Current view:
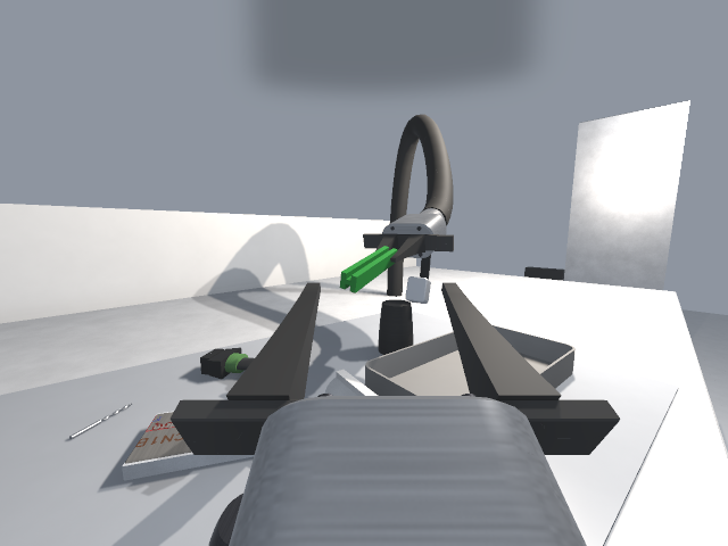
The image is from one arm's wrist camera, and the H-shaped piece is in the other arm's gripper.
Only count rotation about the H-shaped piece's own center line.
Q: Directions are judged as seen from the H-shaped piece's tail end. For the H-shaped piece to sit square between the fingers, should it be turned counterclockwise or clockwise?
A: clockwise
